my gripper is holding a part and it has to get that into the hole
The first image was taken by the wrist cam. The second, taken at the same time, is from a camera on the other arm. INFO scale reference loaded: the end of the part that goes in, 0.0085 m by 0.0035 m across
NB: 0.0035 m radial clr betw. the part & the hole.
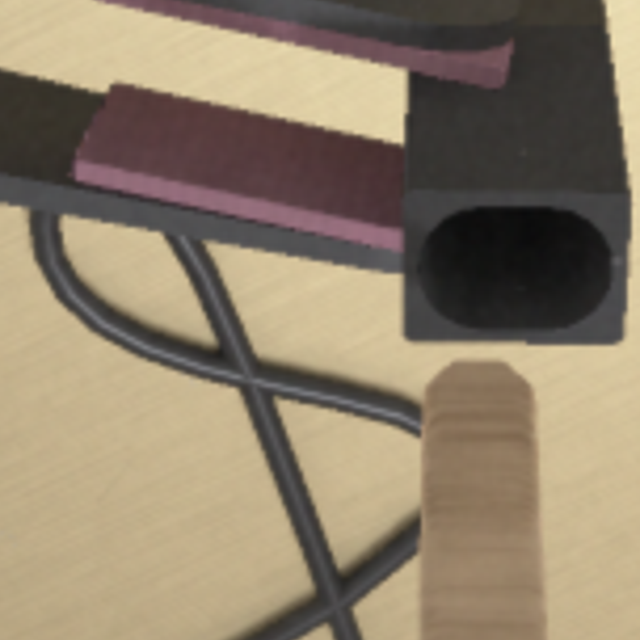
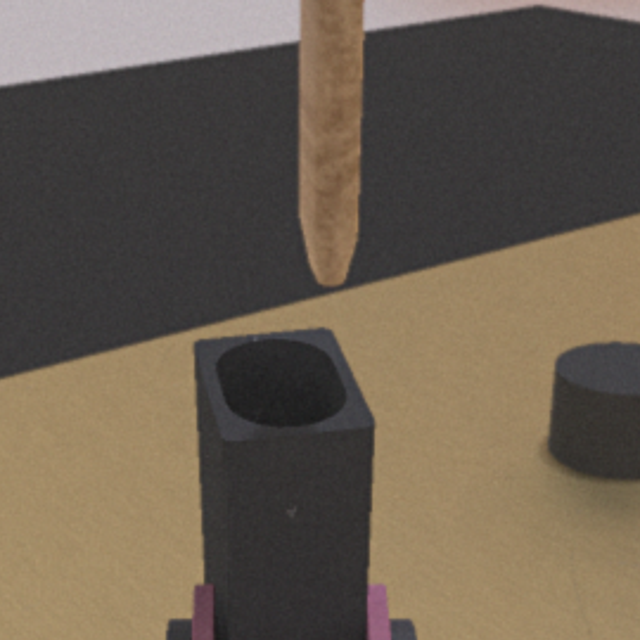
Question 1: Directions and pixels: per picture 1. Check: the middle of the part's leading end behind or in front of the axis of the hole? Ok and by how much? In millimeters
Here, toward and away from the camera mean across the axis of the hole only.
behind, 3.1 mm
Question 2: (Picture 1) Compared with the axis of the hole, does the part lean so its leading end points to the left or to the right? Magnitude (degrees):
0°
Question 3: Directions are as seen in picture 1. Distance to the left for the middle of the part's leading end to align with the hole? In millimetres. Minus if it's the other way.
-3.1
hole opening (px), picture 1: [515, 269]
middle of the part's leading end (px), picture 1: [478, 372]
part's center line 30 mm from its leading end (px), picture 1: [482, 581]
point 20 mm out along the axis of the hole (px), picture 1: [520, 388]
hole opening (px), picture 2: [280, 380]
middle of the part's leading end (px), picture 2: [326, 272]
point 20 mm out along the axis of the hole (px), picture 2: [279, 154]
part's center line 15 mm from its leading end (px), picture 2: [330, 83]
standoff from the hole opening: 11.2 mm
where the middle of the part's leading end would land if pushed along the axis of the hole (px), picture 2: [324, 393]
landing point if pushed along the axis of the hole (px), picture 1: [477, 307]
